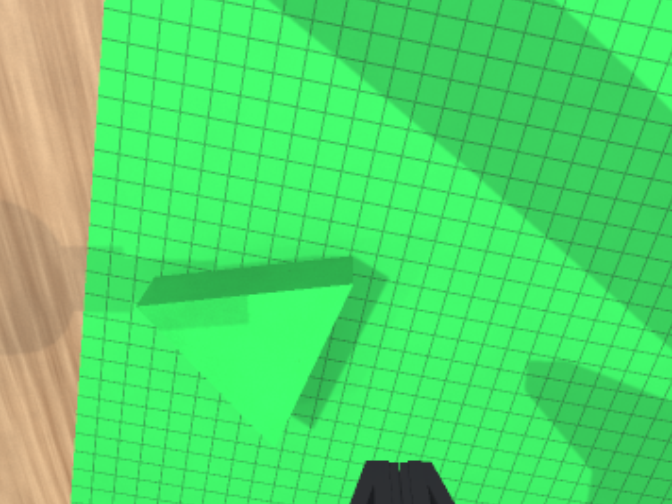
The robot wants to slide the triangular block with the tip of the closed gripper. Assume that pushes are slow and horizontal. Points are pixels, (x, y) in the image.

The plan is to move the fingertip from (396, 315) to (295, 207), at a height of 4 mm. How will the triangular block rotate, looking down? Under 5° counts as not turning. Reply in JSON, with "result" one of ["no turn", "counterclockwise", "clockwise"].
{"result": "counterclockwise"}
